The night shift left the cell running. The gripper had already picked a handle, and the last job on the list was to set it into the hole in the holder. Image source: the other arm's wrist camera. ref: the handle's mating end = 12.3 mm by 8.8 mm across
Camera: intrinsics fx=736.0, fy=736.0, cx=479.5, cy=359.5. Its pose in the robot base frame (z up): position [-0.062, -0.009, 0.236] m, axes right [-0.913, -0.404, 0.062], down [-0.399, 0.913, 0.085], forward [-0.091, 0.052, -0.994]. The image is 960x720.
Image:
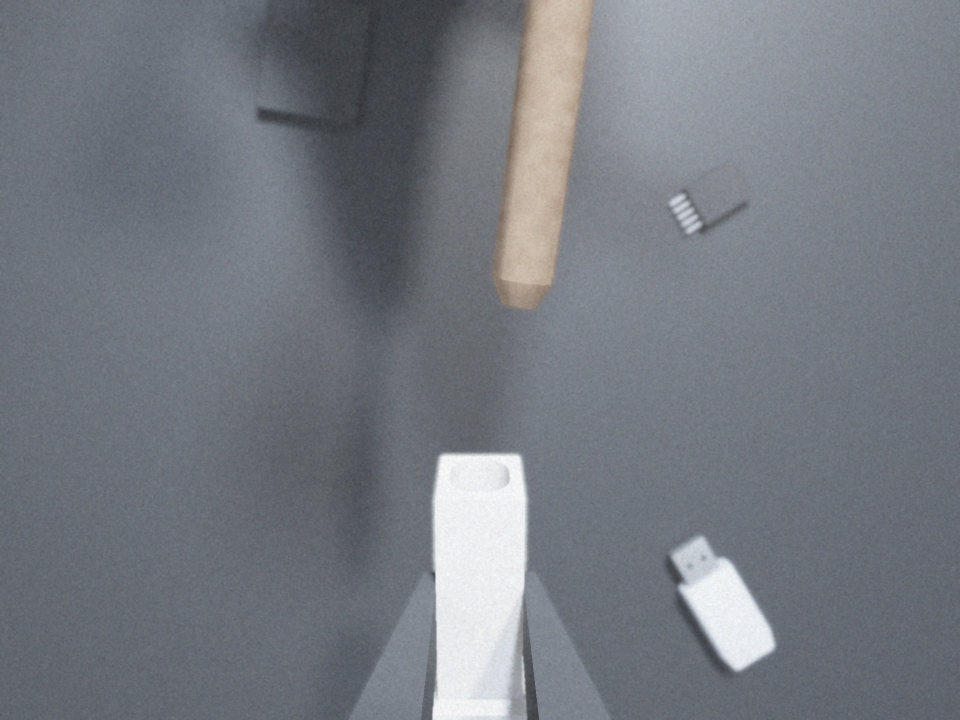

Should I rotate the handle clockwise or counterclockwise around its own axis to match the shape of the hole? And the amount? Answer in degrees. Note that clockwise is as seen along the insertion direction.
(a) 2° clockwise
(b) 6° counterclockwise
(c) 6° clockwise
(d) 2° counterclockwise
c
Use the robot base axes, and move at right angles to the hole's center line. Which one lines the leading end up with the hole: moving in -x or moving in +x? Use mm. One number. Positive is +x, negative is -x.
+5.3
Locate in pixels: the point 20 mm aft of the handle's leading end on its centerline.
(536, 169)
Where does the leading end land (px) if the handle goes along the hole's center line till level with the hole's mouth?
(515, 480)
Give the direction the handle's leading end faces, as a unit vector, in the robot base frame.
[-0.29, 0.94, -0.15]
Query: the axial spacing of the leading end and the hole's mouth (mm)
28.8
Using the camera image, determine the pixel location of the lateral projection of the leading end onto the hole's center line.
(479, 301)
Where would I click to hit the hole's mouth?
(479, 475)
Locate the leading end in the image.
(518, 304)
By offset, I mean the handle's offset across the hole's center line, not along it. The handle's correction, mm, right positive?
-5.8 mm
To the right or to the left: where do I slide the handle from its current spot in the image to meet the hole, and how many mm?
To the left, 5.8 mm
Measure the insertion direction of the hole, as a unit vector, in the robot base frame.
[-0.41, 0.90, -0.17]
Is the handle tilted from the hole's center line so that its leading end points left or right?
Left
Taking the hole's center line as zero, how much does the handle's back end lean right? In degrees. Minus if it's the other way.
+7
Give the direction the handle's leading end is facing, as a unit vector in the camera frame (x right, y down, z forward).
[-0.12, 0.97, 0.22]
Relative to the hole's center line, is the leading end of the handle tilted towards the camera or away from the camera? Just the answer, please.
Towards
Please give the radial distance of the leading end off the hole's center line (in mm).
6.2
